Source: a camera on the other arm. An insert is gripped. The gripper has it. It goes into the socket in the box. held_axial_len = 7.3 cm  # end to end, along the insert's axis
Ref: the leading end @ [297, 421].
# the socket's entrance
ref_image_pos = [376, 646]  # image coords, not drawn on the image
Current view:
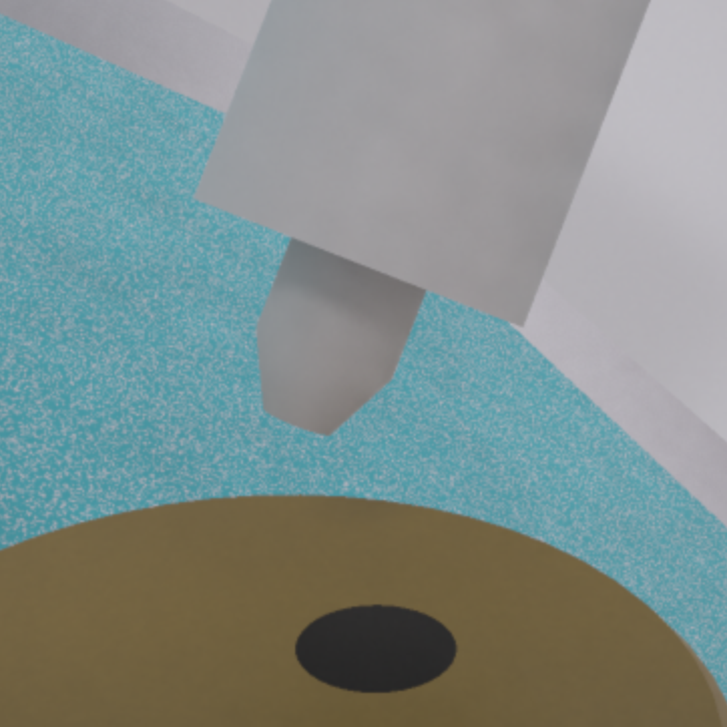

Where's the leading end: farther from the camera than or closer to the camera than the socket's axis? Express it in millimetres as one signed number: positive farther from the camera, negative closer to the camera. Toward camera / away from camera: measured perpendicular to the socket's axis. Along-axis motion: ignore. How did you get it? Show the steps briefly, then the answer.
Leading end at [297, 421], socket at [376, 646]
Gap along the axis ≈ 11.6 mm
Pushed straight in, it lands at [298, 603]
Its miss has a component of 44.5 px farther from the camera
Scale that way ≈ 9.1 px/mm
Offset = 44.5 / 9.1 = 4.9 mm
=> 4.9
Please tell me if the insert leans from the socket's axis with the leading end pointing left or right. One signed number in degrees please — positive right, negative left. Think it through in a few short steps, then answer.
Leading end at [297, 421]
20 mm back along its center line: [423, 98]
If it were straight, that would be at [293, 71]
The difference has a component of 131.5 px right
At about 17.96 px/mm, that's 131.5 / 17.96 = 7.3 mm
Its back end leans asin(7.3 / 20) = 21° that way, so its leading end points left
=> -21
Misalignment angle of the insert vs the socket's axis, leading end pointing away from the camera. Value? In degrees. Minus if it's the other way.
-14
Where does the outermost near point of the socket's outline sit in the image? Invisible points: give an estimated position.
[378, 693]
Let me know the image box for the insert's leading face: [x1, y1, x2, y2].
[263, 407, 330, 435]
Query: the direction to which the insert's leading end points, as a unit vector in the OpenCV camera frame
[-0.36, 0.93, -0.02]
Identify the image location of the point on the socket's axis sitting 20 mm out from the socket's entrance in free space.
[378, 304]
